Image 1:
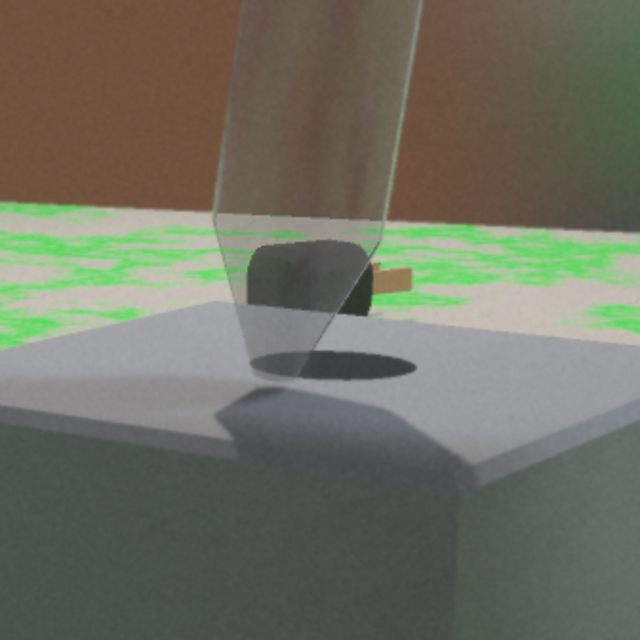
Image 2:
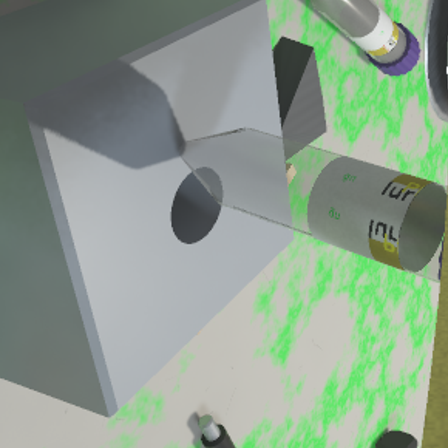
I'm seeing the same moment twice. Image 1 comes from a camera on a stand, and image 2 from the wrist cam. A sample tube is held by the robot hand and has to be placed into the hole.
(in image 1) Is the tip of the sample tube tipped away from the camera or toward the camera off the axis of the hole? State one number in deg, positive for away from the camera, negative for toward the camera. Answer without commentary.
4
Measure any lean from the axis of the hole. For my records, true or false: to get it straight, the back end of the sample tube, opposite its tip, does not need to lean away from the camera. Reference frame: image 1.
False
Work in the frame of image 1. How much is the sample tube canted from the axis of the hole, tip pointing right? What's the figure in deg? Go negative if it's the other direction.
-7
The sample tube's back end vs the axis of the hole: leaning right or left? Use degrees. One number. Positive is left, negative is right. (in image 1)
-7
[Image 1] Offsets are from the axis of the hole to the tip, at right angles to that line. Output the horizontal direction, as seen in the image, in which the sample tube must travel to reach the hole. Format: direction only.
right
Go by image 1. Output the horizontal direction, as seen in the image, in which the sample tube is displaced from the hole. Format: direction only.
left
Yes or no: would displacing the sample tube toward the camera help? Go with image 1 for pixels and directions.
No
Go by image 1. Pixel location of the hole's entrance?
[332, 365]
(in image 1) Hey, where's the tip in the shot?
[273, 376]
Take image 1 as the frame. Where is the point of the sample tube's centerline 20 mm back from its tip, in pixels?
[300, 201]
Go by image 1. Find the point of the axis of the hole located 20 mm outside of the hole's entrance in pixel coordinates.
[338, 197]
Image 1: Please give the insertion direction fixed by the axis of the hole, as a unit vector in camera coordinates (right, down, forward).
[0.01, 0.98, 0.22]
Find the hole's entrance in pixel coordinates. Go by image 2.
[198, 205]
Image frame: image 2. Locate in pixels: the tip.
[187, 150]
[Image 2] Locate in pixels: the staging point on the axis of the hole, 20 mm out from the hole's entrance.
[265, 221]
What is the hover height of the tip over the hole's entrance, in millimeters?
1.4
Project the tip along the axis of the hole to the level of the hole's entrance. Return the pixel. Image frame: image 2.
[182, 149]
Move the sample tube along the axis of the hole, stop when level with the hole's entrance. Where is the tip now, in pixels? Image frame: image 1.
[273, 388]
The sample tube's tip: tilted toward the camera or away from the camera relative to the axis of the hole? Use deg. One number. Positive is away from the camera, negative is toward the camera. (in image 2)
7
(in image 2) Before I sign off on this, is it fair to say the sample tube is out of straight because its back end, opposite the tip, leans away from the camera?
No
